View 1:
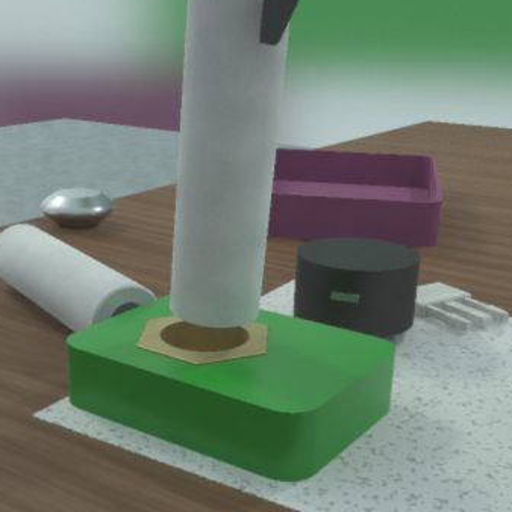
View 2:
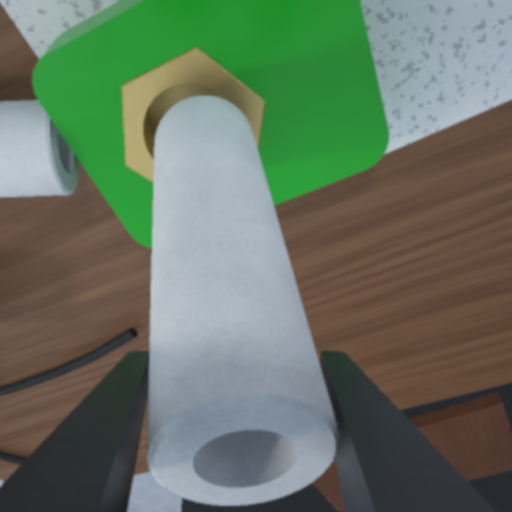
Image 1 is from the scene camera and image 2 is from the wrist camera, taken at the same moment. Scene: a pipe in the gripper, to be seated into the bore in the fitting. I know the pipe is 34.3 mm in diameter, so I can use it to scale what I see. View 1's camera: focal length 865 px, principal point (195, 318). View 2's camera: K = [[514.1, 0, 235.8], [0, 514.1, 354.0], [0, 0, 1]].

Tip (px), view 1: (214, 308)
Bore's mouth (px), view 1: (204, 334)
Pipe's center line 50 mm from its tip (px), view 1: (224, 182)
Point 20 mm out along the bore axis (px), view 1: (205, 286)
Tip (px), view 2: (204, 147)
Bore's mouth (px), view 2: (192, 135)
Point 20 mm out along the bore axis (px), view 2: (188, 160)
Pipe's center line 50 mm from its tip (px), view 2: (215, 226)
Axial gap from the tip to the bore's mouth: 12 mm
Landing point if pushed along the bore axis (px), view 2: (206, 132)
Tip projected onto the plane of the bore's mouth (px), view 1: (213, 338)
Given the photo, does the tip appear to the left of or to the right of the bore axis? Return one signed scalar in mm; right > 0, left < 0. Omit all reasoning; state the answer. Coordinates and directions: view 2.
5
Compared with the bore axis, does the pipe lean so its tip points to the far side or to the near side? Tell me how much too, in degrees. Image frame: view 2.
Far side, 1°
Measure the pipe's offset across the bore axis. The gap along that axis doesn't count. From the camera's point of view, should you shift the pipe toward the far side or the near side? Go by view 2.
The far side
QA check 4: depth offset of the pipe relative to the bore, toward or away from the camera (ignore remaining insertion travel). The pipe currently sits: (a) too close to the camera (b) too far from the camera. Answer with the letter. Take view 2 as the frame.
a
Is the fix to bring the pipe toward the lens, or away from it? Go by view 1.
Away from the lens, 4 mm.
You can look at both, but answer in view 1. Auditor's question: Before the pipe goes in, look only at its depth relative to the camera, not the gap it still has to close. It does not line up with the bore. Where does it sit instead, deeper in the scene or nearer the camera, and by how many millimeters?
Nearer the camera, 4 mm
